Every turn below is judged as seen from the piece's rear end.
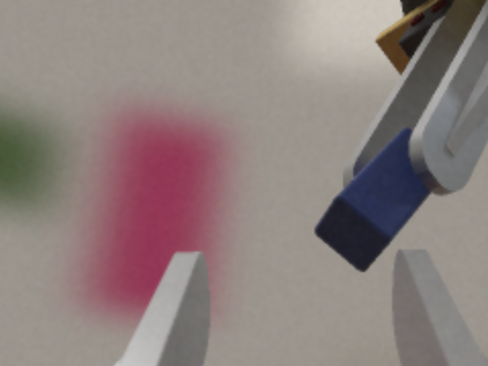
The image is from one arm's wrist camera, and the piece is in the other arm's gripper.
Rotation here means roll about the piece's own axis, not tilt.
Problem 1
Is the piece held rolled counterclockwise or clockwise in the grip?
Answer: Clockwise
